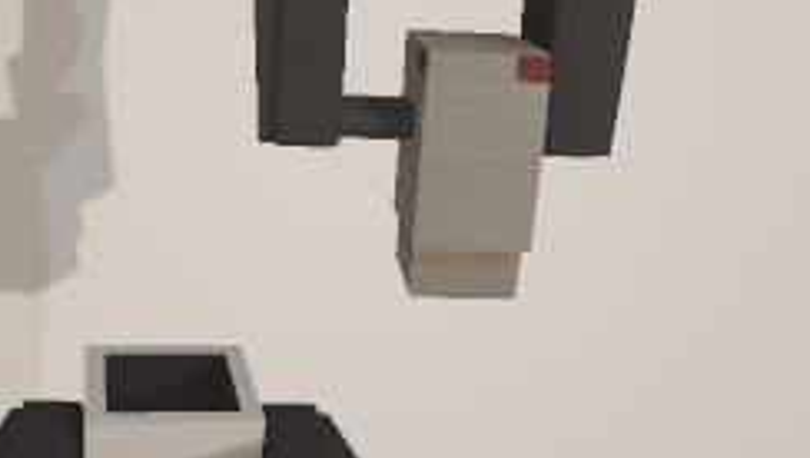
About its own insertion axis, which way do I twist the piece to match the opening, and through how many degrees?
Counterclockwise, through 9 degrees.
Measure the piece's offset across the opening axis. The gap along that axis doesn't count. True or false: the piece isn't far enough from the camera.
False
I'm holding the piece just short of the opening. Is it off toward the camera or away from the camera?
It's off away from the camera.
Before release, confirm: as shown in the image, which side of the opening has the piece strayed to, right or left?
Right
